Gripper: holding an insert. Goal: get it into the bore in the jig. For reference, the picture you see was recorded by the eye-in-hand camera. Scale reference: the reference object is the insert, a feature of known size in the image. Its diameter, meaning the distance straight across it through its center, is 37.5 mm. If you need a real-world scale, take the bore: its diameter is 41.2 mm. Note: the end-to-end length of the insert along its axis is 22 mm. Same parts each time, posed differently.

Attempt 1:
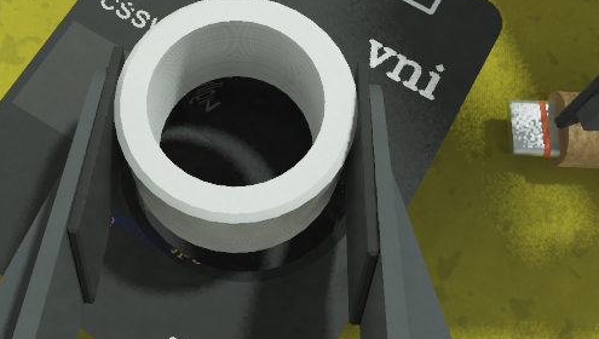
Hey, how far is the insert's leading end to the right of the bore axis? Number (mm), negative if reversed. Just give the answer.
-2
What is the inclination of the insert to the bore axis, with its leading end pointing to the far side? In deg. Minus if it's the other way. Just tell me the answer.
-2.0
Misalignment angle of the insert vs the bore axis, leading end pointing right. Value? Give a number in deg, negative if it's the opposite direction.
1.2

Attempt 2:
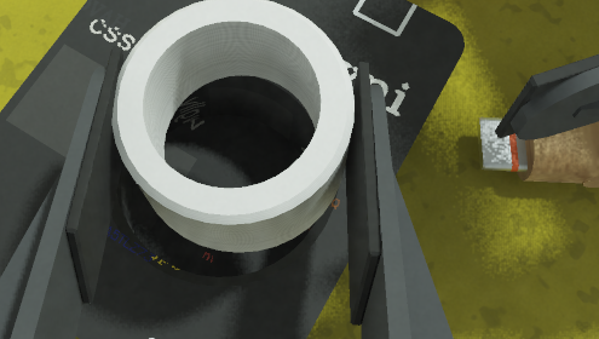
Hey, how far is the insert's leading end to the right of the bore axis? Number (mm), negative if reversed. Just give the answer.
4
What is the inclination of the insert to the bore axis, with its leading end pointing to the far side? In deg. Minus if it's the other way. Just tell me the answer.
0.5
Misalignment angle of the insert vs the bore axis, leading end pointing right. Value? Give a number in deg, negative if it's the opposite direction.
3.6

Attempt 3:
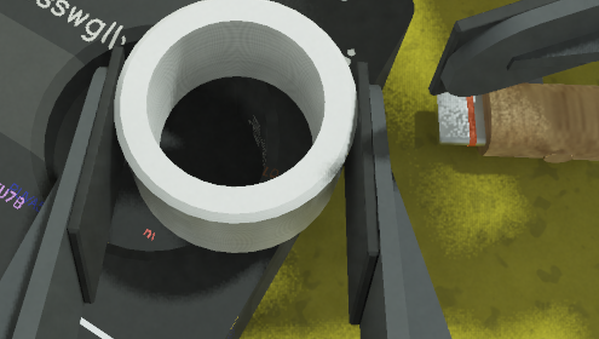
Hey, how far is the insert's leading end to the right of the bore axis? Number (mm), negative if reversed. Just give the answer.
14
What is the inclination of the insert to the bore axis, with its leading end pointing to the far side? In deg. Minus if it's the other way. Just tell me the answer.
0.0
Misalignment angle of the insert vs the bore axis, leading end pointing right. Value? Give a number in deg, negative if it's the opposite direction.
0.0

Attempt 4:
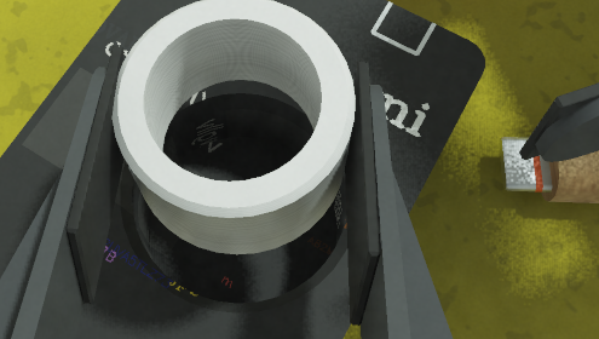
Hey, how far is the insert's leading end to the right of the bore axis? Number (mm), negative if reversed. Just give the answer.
1
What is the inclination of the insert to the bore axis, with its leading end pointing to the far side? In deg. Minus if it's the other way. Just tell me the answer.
-1.6
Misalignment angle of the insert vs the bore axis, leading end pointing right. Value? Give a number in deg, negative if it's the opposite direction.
1.4

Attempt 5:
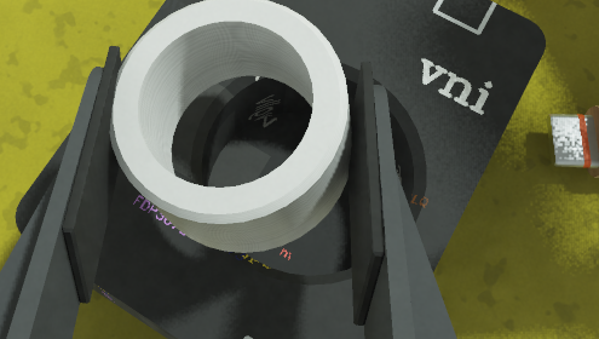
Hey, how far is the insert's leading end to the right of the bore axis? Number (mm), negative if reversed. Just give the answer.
-12
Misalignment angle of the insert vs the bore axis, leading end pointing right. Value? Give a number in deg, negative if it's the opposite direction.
9.2

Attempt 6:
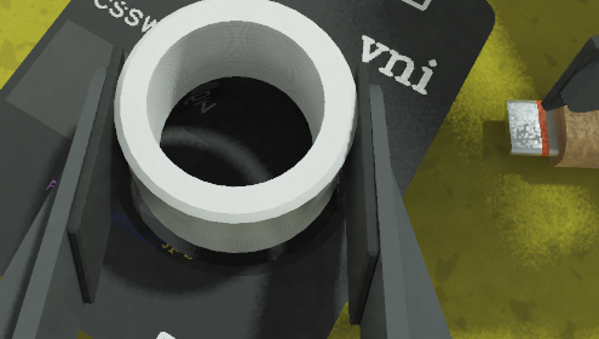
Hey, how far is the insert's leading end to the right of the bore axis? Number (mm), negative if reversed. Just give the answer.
0
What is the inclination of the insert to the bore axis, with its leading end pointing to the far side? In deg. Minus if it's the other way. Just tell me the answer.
0.0
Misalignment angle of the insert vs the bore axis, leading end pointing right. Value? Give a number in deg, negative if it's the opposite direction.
0.0

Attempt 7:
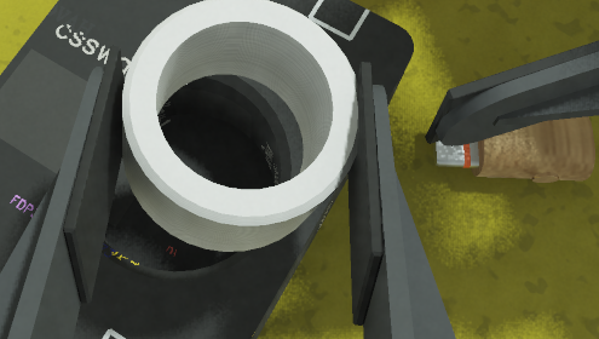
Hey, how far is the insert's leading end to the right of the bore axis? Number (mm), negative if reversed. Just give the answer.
10
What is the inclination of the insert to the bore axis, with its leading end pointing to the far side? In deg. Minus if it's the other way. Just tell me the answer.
1.5
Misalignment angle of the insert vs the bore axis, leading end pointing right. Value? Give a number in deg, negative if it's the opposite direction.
-7.8

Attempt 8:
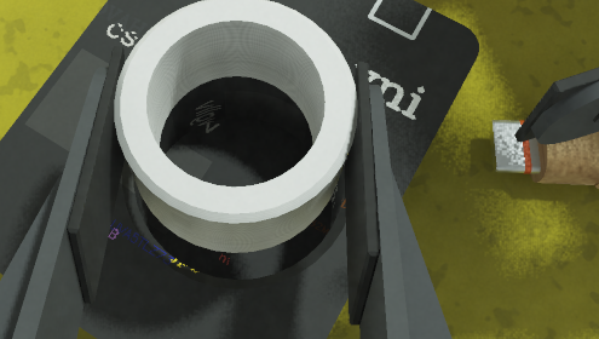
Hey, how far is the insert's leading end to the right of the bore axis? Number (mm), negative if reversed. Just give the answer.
0
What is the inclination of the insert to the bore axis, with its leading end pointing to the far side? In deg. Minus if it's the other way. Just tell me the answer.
-0.1
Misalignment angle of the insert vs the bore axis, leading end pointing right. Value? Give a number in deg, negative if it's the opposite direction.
-0.1
